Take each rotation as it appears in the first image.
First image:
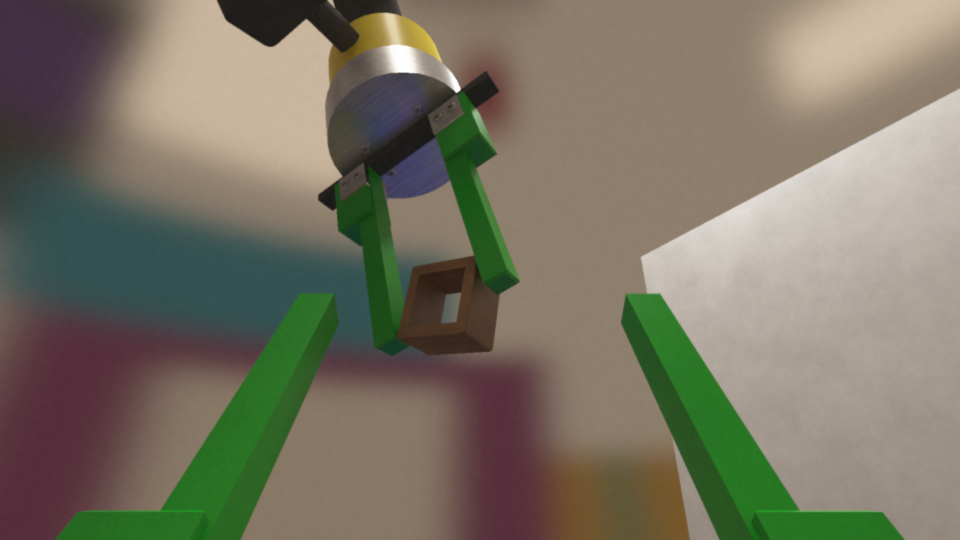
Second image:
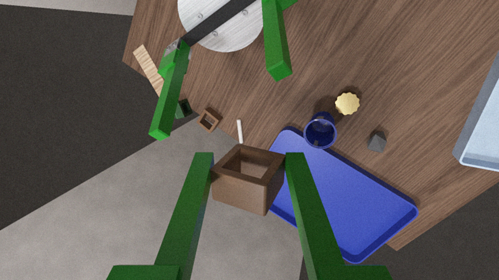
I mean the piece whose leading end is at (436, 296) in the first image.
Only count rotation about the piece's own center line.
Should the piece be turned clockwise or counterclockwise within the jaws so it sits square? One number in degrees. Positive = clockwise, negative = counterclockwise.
-25
